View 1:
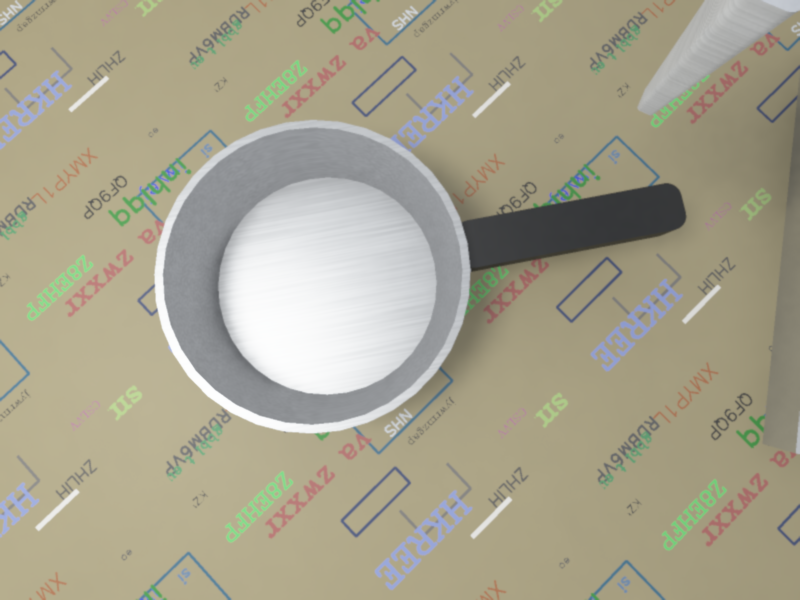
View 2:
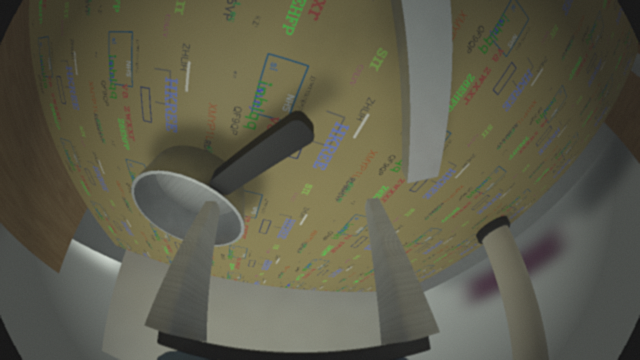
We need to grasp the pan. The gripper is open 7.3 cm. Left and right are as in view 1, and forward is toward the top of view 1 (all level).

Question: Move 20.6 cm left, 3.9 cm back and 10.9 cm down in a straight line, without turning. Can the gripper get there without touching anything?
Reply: No
